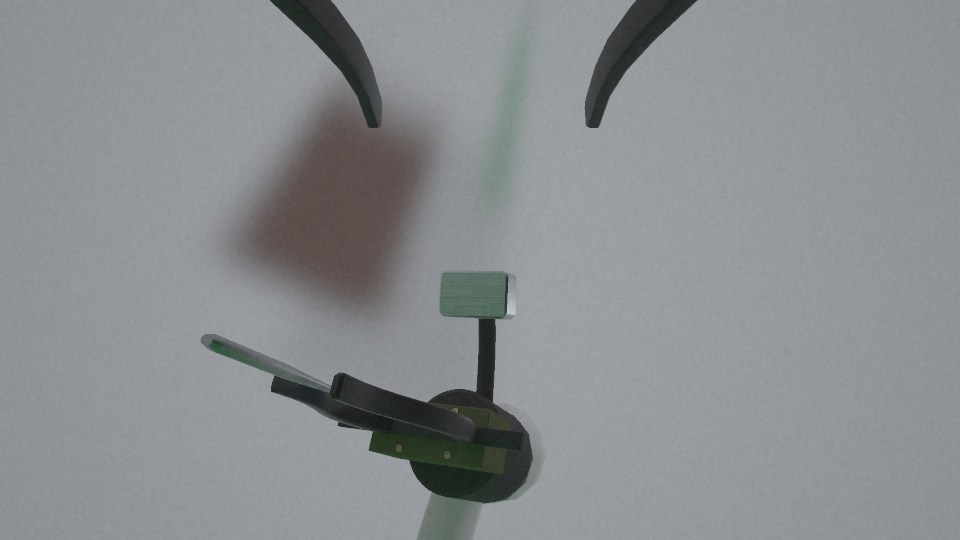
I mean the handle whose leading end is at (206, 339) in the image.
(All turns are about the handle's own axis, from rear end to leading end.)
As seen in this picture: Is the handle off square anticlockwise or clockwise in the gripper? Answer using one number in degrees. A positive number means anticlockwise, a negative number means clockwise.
-14
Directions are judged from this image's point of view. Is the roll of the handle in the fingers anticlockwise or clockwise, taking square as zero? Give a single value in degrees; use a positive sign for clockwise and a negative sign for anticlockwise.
+14
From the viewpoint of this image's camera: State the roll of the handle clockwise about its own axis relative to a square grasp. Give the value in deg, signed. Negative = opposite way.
+14
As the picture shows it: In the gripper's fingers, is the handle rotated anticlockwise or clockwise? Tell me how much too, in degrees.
Clockwise, 14 degrees
